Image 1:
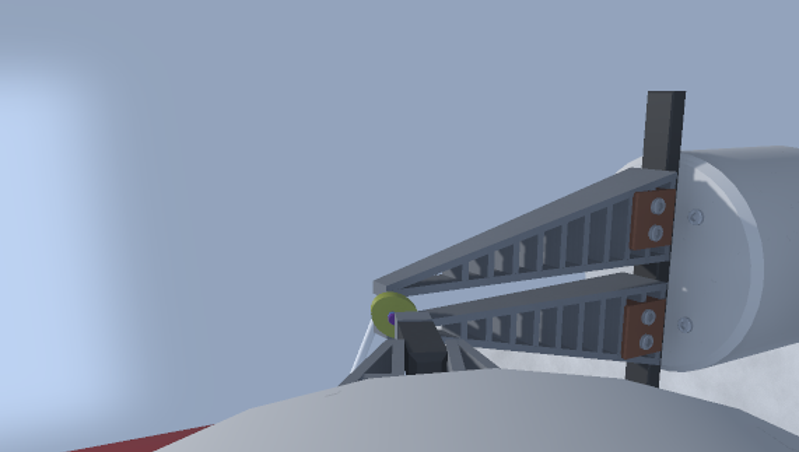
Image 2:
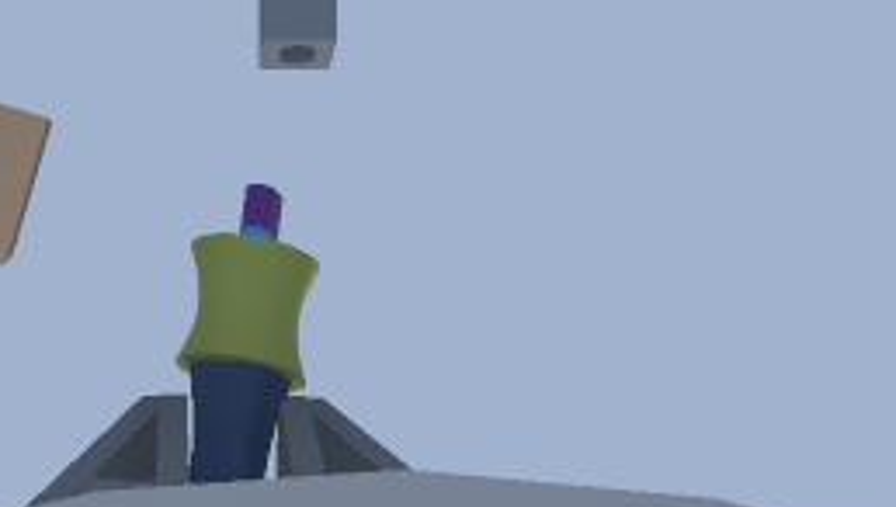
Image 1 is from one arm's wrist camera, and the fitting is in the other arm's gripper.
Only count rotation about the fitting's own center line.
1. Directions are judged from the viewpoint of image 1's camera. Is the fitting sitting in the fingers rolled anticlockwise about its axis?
No

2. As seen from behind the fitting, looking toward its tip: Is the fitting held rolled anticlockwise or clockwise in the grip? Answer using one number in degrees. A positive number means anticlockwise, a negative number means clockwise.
26.5

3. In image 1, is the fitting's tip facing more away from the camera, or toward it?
Toward
